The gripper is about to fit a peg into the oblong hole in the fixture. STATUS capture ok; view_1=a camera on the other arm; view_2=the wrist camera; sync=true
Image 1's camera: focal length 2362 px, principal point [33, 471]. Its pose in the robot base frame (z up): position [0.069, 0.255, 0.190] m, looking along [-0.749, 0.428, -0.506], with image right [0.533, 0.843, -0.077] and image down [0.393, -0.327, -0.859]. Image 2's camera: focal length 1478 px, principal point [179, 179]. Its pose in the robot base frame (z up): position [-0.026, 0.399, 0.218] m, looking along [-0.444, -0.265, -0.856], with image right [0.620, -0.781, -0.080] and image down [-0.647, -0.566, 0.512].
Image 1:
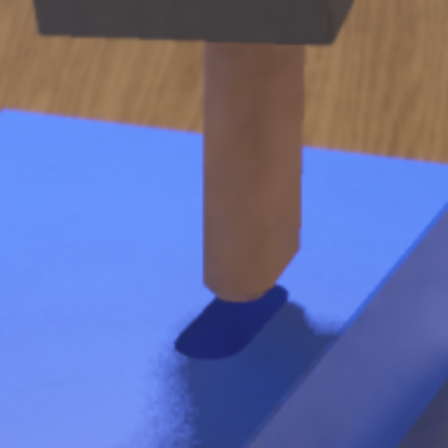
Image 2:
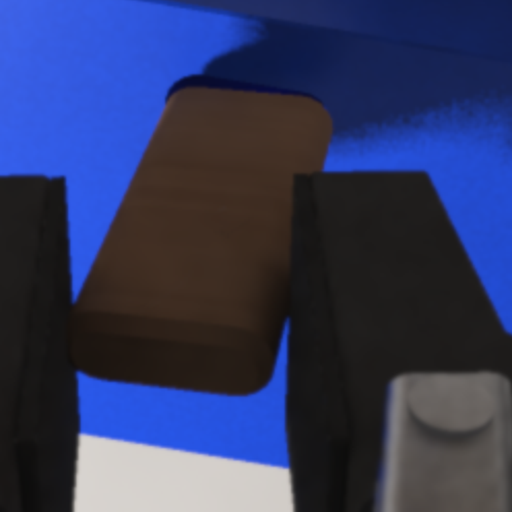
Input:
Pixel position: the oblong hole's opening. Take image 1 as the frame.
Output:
[232, 319]

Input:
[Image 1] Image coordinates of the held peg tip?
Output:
[252, 275]

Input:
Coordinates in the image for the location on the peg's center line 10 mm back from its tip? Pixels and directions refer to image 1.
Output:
[253, 162]

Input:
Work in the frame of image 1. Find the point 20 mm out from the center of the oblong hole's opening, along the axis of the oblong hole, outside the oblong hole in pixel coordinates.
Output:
[223, 102]

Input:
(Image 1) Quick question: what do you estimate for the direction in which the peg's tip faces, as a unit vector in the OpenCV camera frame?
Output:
[0.03, 0.91, 0.41]

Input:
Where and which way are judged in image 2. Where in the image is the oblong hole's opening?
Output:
[247, 112]

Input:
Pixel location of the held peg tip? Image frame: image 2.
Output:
[249, 116]

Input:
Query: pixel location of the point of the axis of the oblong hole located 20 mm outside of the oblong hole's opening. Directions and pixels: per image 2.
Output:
[237, 228]

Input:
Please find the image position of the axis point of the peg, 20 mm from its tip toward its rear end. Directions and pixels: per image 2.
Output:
[208, 232]

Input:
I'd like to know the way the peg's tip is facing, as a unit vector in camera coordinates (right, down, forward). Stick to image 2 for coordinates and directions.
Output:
[0.20, -0.49, 0.85]

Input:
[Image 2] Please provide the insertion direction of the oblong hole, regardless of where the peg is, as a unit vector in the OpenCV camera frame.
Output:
[0.08, -0.51, 0.86]

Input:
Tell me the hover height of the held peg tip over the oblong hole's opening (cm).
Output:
0.5

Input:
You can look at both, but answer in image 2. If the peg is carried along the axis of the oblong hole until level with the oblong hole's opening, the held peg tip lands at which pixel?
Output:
[251, 93]

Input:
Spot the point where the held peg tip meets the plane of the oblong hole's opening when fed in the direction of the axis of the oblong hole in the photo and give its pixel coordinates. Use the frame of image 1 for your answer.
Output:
[254, 322]

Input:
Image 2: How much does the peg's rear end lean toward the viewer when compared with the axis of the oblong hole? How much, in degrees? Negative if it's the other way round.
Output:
0

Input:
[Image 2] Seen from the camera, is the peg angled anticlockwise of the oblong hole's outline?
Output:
Yes

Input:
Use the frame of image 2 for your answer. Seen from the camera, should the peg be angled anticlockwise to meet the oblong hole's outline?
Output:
No

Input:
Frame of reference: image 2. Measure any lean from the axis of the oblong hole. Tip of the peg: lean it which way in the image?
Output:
Left

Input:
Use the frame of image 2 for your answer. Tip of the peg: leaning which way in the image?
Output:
Right

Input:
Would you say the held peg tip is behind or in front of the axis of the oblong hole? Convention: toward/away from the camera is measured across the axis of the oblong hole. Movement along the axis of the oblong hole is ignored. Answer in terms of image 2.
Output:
In front

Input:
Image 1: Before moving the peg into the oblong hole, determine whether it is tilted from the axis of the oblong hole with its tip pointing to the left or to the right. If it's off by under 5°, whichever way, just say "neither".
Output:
neither

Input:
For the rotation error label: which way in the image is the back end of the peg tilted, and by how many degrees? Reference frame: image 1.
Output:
Right, 3°
